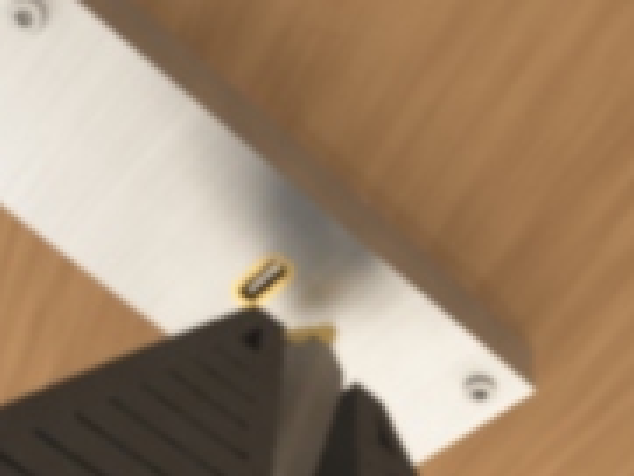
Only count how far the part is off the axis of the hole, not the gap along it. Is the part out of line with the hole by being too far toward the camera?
No

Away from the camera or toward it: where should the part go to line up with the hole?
Toward it

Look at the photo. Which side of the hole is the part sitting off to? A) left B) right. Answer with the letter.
B

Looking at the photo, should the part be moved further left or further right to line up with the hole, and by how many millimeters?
Further left, 8.2 mm

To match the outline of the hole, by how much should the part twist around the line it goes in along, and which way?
Anticlockwise, 28°.

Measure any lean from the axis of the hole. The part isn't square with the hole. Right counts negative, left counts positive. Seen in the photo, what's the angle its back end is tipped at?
4°

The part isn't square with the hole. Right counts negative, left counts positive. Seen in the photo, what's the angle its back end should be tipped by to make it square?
-4°

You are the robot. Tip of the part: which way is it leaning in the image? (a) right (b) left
a

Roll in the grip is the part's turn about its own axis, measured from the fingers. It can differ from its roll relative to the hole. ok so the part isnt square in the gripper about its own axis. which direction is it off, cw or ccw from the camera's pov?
cw

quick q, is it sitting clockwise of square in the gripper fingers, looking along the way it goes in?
yes

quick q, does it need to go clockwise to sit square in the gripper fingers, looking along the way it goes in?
no
